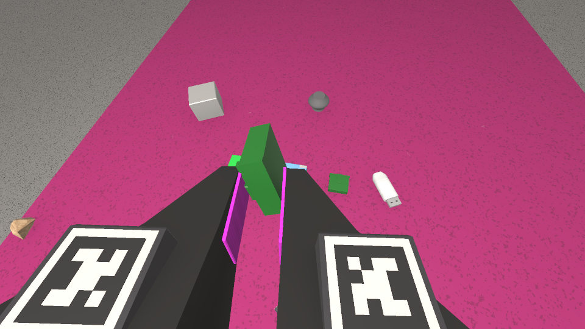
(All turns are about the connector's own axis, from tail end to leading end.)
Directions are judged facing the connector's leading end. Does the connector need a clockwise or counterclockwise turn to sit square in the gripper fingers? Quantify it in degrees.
17° counterclockwise
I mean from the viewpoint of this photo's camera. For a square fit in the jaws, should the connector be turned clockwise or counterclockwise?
Clockwise
